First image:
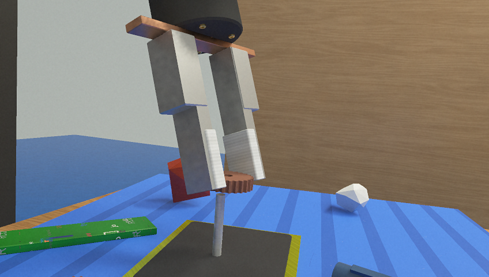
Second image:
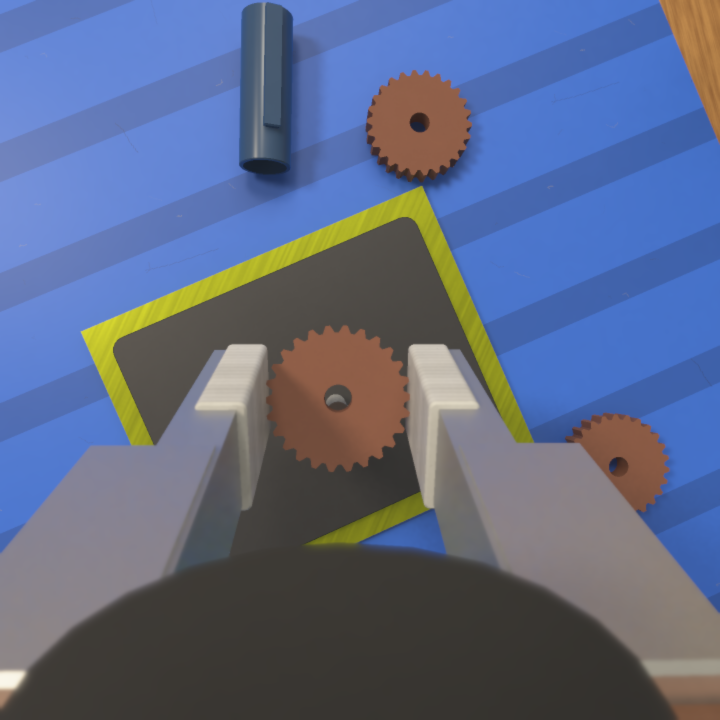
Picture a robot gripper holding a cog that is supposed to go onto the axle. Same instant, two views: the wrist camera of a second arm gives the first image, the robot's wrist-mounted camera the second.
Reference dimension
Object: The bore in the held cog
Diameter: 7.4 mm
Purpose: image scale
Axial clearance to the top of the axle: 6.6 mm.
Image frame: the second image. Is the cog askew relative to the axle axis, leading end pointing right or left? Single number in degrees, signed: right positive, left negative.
1.0

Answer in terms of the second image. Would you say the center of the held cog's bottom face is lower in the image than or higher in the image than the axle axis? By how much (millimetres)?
Higher, 5 mm

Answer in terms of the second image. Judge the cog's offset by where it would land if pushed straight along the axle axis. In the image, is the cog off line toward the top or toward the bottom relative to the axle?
Toward the top
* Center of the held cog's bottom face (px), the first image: (226, 187)
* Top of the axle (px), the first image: (220, 194)
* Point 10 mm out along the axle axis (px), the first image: (221, 181)
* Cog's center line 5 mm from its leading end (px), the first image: (227, 180)
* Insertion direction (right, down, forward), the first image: [-0.07, 0.99, 0.10]
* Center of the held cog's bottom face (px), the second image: (338, 396)
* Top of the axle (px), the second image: (337, 413)
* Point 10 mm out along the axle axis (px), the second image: (338, 416)
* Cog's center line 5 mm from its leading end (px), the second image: (338, 397)
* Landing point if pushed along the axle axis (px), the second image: (337, 395)
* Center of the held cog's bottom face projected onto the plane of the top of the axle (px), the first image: (226, 195)

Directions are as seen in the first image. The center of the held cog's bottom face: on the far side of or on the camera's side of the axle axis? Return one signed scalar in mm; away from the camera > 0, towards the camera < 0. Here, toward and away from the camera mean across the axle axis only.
-3

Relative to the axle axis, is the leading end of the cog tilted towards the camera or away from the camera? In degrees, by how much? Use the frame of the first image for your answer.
Towards, 0.7°

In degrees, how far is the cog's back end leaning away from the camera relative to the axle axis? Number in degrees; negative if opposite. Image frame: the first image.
0.7

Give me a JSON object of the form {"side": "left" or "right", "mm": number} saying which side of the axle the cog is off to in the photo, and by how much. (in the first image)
{"side": "right", "mm": 4}

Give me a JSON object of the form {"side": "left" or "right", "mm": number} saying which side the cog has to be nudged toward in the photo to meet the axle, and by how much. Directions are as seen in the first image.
{"side": "left", "mm": 4}
